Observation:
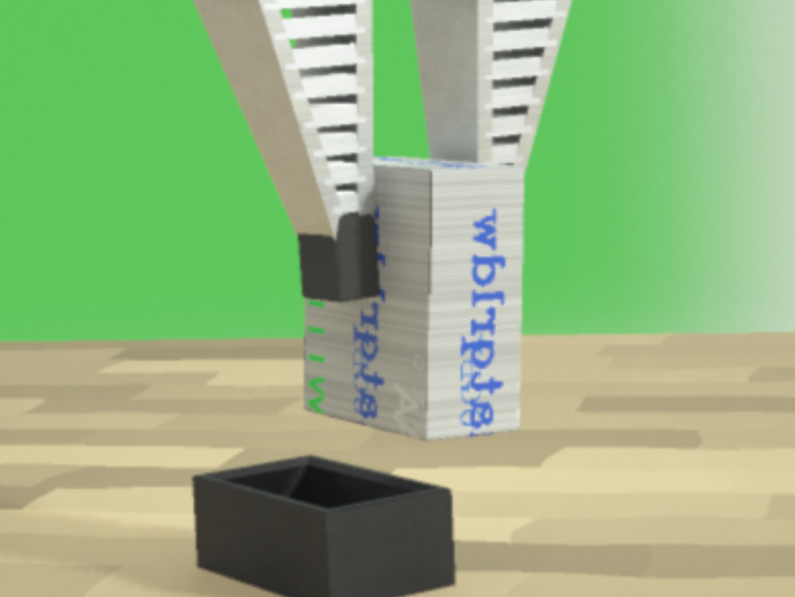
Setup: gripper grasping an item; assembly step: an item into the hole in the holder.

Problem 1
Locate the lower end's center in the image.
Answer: [408, 421]
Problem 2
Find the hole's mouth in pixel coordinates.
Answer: [318, 481]
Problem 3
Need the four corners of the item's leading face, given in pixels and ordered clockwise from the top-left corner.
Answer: [307, 411], [391, 402], [515, 431], [427, 442]
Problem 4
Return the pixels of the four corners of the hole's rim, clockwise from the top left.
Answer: [212, 475], [307, 458], [428, 487], [330, 507]
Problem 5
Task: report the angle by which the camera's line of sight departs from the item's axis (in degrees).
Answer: 80
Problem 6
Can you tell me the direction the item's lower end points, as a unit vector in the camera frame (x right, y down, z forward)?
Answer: [0.00, 0.99, 0.10]
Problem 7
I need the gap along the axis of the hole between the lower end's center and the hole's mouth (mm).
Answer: 11.8
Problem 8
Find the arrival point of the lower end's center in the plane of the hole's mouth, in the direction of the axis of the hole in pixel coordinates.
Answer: [411, 485]
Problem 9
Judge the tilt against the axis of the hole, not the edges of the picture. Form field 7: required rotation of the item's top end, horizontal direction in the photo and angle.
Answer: Left, 3°
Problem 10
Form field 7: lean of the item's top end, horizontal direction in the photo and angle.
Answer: Right, 3°
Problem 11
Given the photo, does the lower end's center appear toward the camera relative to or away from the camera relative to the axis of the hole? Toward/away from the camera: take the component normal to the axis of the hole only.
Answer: Toward
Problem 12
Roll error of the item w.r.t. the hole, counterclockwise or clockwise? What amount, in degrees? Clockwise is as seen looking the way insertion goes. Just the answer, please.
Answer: 0°
